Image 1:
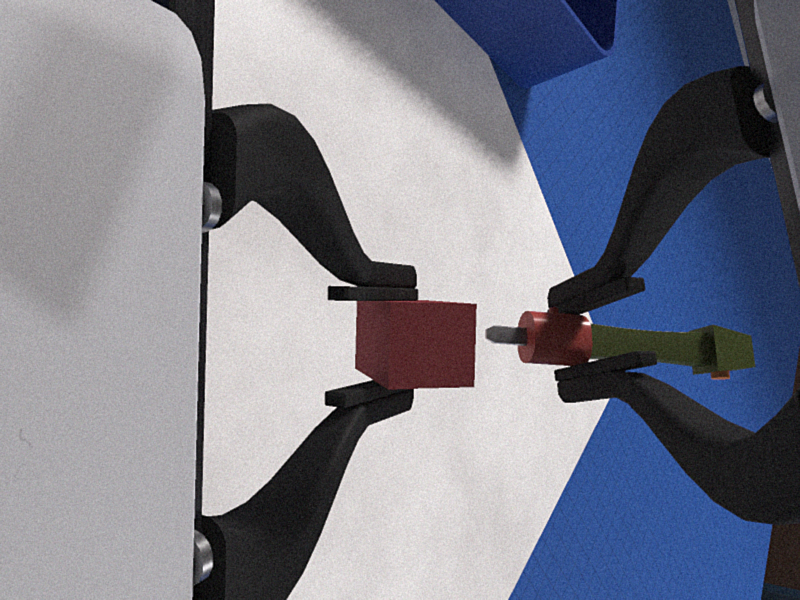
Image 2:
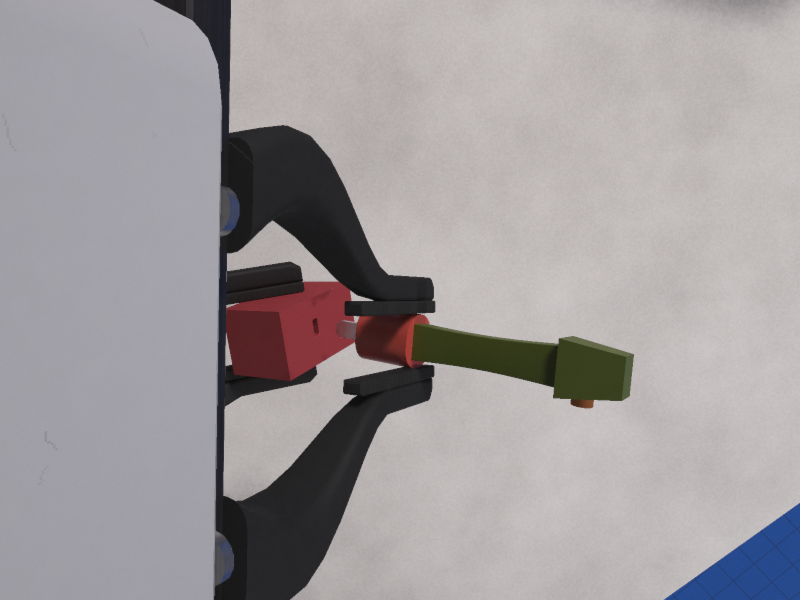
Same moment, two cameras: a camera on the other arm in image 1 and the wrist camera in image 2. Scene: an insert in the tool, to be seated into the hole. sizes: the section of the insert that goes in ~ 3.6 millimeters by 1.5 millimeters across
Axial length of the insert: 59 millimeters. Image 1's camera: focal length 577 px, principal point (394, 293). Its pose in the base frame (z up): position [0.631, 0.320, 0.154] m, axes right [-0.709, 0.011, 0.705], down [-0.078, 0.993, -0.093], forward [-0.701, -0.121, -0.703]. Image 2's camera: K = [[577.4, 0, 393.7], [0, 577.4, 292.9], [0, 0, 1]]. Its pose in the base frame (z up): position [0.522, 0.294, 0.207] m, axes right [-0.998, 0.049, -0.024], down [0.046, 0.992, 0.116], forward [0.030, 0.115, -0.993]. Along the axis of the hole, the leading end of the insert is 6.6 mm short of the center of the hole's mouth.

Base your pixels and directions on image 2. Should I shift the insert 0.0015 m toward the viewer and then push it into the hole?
Not yet. That move goes the wrong way. Tilt the insert's rear end 5° toward the top of the picture and 4° away from the viewer, pivoting on its tip. Turn it 15° anticlockwise, as seen from its rear end. Move the insert 0.0015 m away from the viewer. Then guide it straight in.
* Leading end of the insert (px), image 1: (485, 333)
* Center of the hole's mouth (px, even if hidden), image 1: (452, 336)
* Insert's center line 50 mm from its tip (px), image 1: (708, 350)
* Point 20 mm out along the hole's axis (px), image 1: (542, 336)
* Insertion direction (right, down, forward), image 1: [-0.96, -0.02, -0.29]
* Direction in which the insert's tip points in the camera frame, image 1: [-0.98, -0.08, -0.19]
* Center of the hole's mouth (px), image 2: (316, 327)
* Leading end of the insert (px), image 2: (337, 327)
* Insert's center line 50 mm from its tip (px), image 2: (571, 367)
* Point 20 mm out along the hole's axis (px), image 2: (395, 331)
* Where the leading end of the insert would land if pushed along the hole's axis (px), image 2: (312, 326)
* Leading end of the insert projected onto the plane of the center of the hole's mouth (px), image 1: (455, 333)
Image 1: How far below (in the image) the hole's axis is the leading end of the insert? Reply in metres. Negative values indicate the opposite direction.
-0.0005
